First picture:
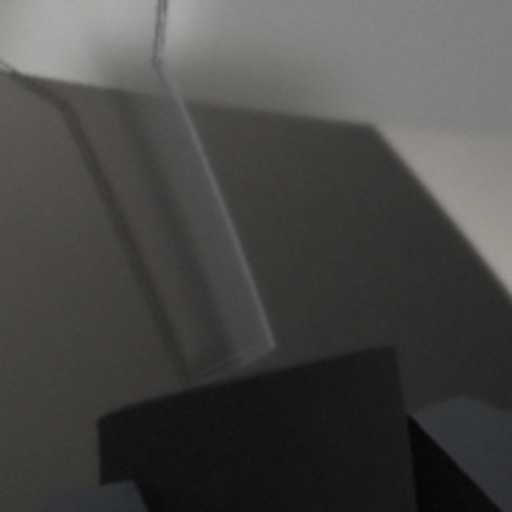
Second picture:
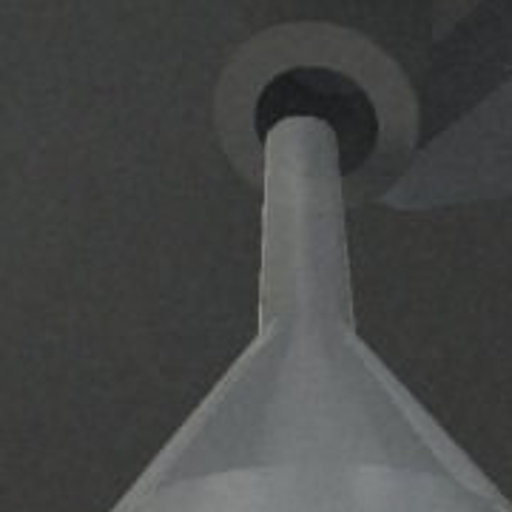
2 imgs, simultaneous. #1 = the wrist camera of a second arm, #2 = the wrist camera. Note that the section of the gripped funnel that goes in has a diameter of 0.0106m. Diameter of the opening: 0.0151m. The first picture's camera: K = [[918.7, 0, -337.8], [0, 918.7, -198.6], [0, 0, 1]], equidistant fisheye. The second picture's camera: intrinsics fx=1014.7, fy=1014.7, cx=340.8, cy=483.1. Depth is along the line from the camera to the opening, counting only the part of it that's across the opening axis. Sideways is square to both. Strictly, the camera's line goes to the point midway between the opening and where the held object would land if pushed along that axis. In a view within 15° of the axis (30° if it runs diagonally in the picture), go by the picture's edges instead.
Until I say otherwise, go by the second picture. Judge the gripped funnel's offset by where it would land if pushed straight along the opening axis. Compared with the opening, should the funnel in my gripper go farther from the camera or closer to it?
It should go closer to the camera.

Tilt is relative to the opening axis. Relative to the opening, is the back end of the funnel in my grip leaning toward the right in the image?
Yes

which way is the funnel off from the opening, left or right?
left

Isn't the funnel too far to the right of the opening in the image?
No

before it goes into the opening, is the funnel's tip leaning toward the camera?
yes

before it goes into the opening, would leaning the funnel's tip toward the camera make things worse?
yes
